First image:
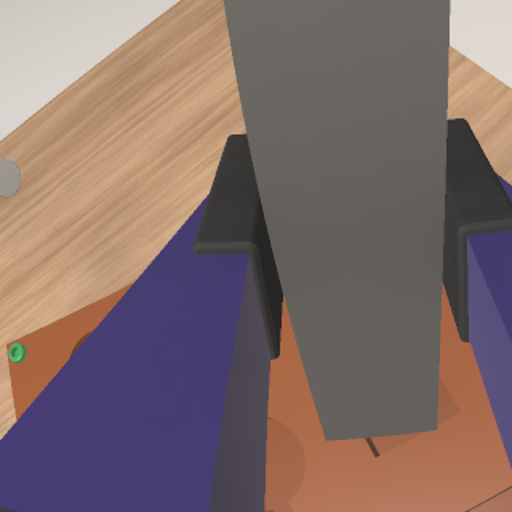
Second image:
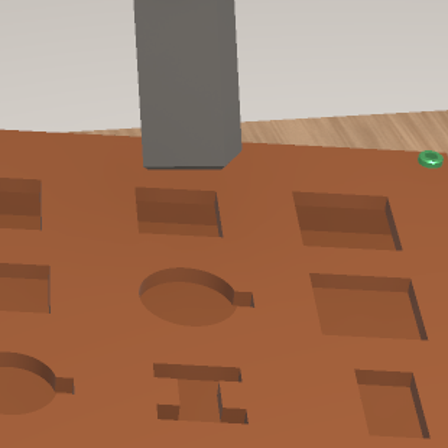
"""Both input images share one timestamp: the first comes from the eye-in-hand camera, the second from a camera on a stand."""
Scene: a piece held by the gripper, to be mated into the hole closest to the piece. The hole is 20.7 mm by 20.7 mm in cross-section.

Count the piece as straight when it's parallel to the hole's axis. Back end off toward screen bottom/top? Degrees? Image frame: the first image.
Toward screen top, 17°
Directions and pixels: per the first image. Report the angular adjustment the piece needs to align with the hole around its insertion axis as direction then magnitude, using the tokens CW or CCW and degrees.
CCW 18
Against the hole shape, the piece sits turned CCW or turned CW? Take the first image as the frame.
CW
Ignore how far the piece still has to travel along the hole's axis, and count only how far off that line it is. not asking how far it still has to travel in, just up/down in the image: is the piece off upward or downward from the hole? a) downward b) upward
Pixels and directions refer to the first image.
a
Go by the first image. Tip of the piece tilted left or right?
Left
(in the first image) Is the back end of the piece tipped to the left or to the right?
right
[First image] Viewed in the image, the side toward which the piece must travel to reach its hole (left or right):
Left
